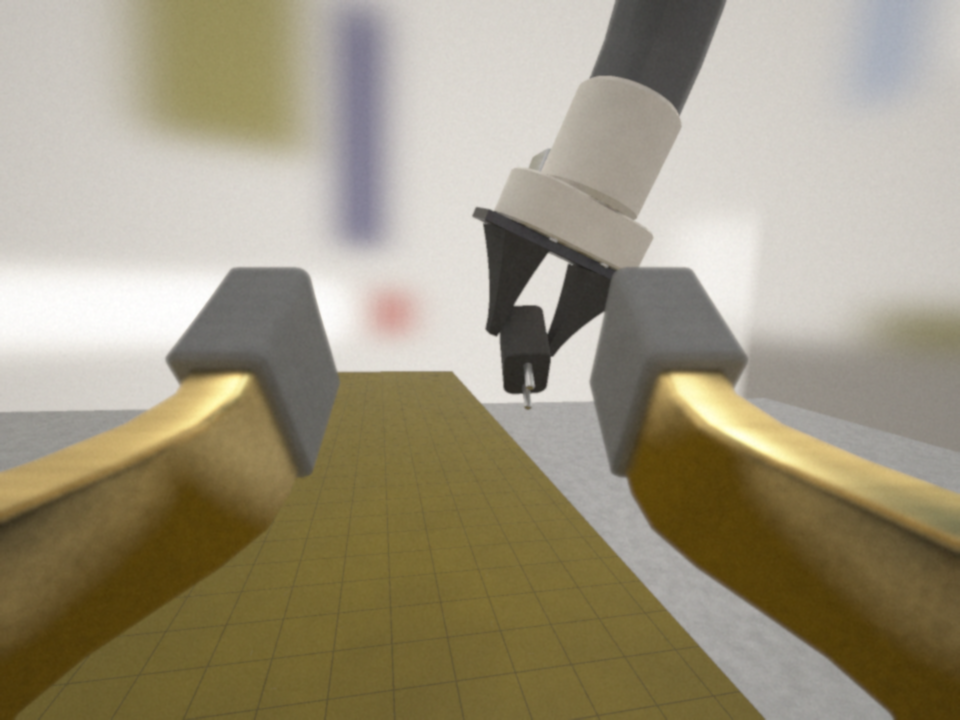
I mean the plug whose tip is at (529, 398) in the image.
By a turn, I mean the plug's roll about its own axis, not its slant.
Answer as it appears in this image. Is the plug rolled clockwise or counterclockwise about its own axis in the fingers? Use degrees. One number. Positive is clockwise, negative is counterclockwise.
-31
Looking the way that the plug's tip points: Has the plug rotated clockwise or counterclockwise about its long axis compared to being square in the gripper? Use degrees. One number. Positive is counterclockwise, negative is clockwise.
-31
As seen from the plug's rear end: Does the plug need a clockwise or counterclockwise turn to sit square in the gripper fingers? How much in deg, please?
counterclockwise, 31 degrees
